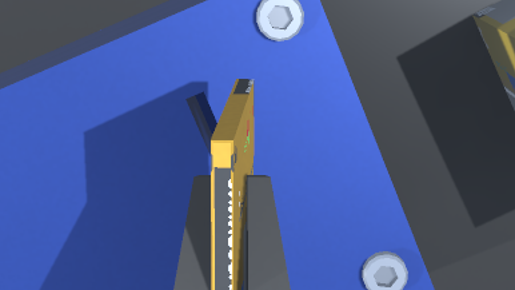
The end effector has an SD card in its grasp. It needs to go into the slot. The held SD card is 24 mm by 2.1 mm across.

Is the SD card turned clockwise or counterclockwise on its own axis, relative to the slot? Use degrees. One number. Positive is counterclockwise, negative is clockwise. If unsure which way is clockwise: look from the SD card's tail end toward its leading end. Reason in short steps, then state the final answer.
Across its leading end, its midline runs from (236, 177) to (253, 178)
Matched to the slot, that would run from (237, 181) to (253, 174)
So it's rolled about 23° clockwise
Final answer: -23
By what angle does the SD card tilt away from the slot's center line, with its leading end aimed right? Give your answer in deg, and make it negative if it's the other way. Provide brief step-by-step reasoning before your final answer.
Leading end at (245, 178)
30 mm back along its center line: (224, 258)
If it were straight, that would be at (244, 251)
The difference has a component of 20.6 px left
At about 10.42 px/mm, that's 20.6 / 10.42 = 2.0 mm
Its tail end leans asin(2.0 / 30) = 4° that way, so its leading end points right
Final answer: 4
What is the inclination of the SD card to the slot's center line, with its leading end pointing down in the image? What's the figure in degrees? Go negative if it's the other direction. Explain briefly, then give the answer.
Leading end at (245, 178)
30 mm back along its center line: (224, 258)
If it were straight, that would be at (244, 251)
The difference has a component of 7.2 px down in the image
At about 9.97 px/mm, that's 7.2 / 9.97 = 0.7 mm
Its tail end leans asin(0.7 / 30) = 1° that way, so its leading end points up in the image
Final answer: -1
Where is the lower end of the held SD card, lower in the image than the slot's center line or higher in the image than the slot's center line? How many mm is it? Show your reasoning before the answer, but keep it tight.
Leading end at (245, 178), slot at (230, 178)
Gap along the axis ≈ 16.3 mm
Pushed straight in, it lands at (245, 149)
Its miss has a component of 29.4 px up in the image
Scale that way ≈ 7.3 px/mm
Offset = 29.4 / 7.3 = 4.0 mm
Final answer: Higher, 4.0 mm
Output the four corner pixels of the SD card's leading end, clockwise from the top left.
(236, 78), (254, 78), (253, 272), (236, 272)
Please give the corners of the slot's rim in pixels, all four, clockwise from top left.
(185, 99), (203, 91), (274, 255), (256, 262)
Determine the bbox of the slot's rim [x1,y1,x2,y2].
[185, 91, 274, 262]
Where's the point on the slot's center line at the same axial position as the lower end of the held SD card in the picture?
(229, 210)
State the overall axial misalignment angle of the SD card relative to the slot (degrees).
4 degrees
